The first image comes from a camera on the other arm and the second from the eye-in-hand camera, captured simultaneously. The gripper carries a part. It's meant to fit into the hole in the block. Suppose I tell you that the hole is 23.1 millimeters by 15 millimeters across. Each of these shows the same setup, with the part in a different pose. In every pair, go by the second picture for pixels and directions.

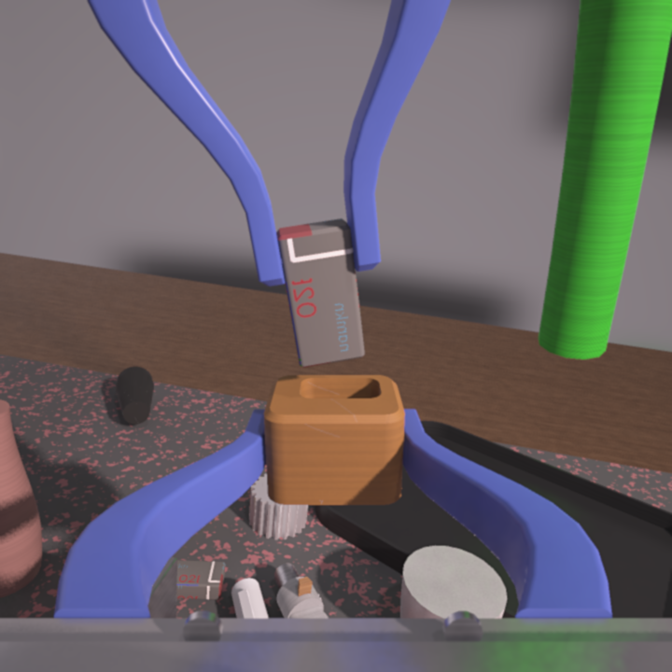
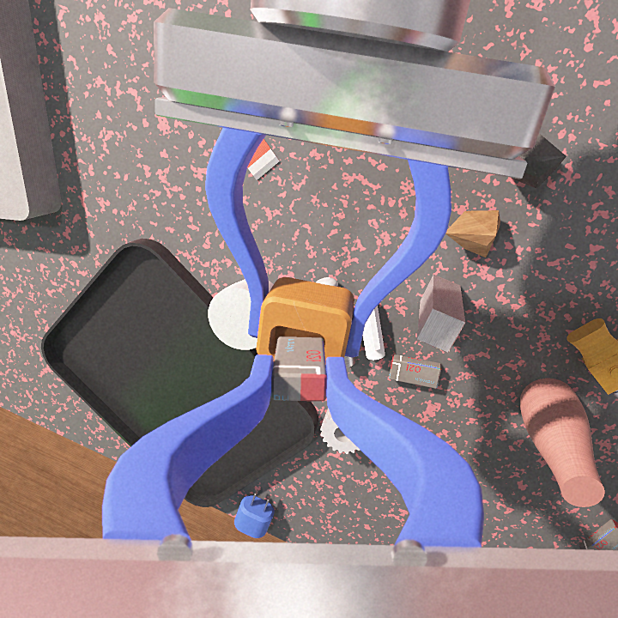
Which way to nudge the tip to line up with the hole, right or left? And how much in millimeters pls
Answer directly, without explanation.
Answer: Left, 1.8 mm
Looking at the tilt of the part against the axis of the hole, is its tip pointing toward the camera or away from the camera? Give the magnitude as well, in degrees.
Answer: Away, 9 deg
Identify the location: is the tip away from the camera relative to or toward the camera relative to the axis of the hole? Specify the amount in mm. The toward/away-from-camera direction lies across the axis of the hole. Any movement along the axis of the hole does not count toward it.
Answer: Toward, 6.0 mm
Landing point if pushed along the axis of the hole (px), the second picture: [304, 334]
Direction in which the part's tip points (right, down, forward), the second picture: [0.00, -0.28, 0.96]

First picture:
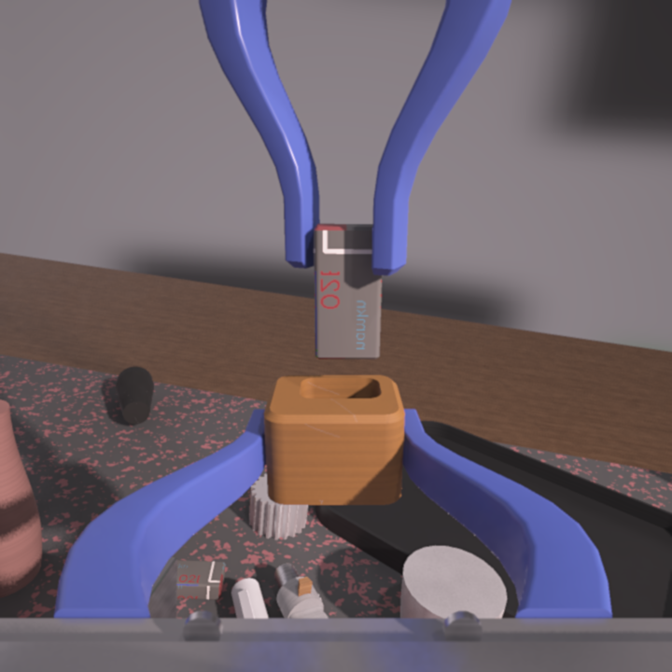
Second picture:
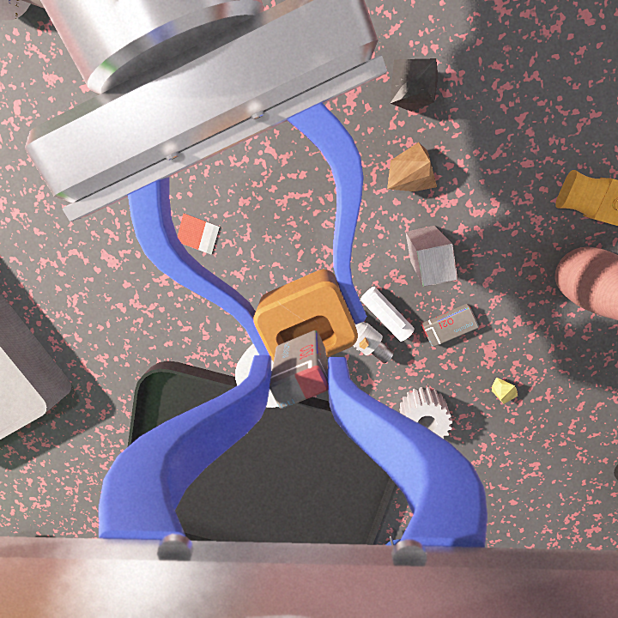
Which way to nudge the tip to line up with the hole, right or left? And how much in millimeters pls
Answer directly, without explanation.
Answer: Right, 2.1 mm
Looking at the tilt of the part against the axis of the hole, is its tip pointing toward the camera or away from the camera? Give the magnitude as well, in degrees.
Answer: 0 deg
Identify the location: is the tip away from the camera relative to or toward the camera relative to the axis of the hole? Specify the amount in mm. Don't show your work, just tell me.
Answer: Toward, 0.2 mm
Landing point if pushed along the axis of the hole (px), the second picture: [301, 338]
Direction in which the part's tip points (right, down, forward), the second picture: [0.00, -0.28, 0.96]

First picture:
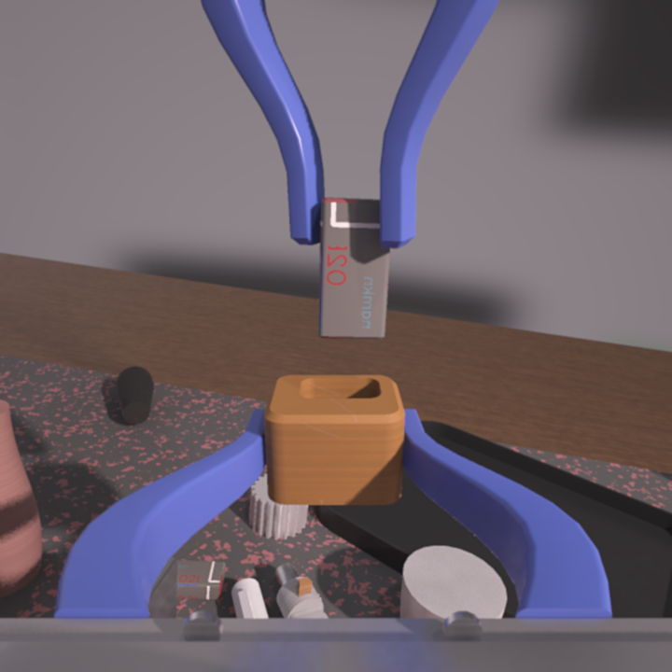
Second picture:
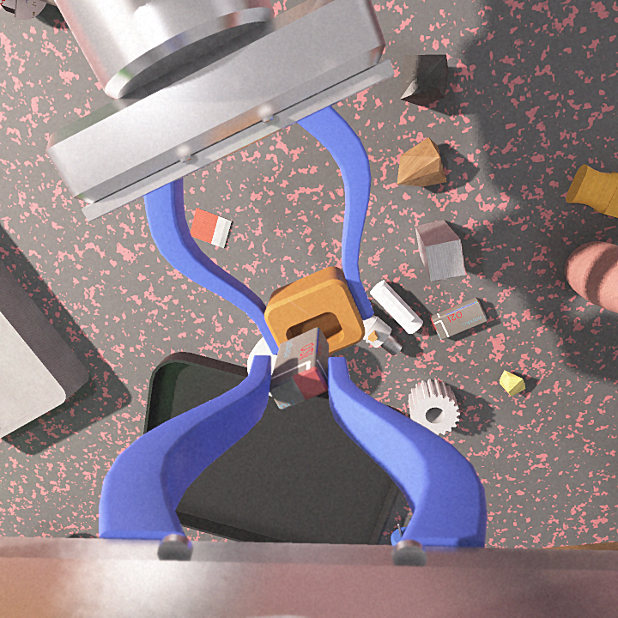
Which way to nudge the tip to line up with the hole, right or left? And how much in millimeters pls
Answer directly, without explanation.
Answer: Right, 4.1 mm
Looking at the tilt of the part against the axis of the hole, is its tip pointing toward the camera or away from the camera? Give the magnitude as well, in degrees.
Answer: Toward, 2 deg
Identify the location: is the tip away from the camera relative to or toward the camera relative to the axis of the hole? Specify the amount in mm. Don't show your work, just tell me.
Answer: Toward, 2.2 mm
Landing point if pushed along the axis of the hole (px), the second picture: [305, 329]
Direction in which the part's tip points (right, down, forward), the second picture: [0.05, -0.33, 0.94]

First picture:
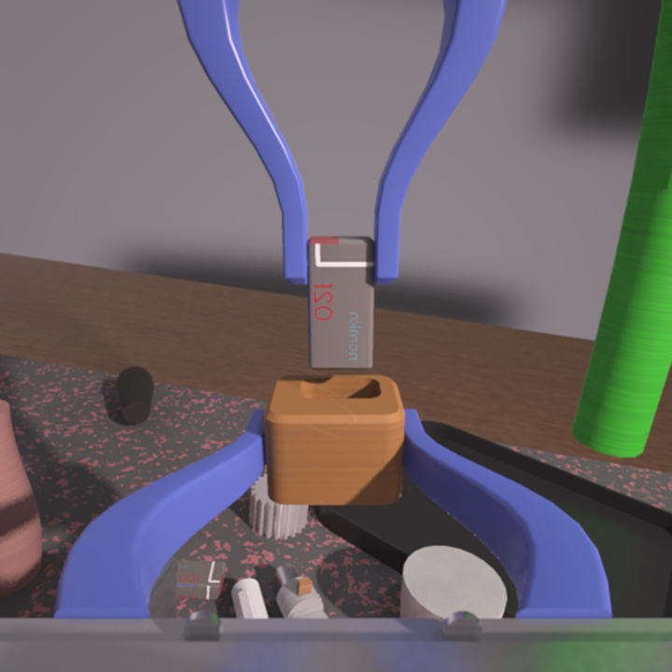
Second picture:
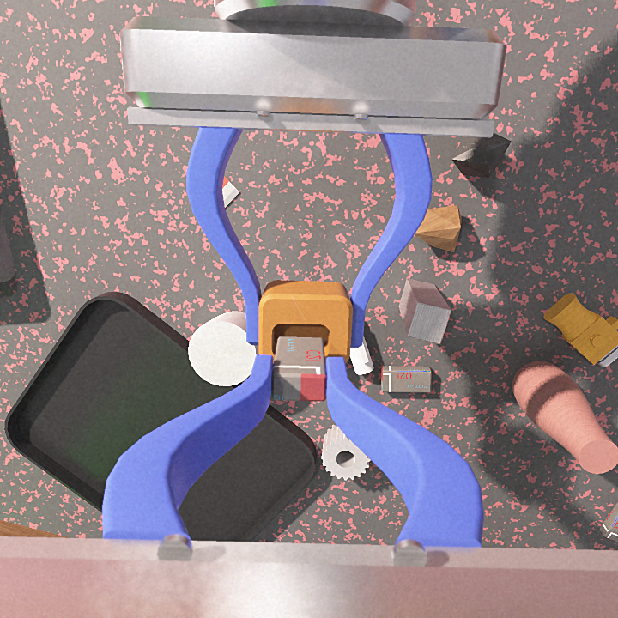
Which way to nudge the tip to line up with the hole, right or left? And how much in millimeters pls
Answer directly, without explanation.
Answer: 0.0 mm
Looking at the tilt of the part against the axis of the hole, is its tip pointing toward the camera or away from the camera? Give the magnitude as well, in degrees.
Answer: 0 deg
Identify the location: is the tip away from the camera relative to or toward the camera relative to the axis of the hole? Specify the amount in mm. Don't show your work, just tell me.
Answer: 0.0 mm
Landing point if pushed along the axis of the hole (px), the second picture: [300, 341]
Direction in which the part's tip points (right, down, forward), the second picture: [0.00, -0.28, 0.96]
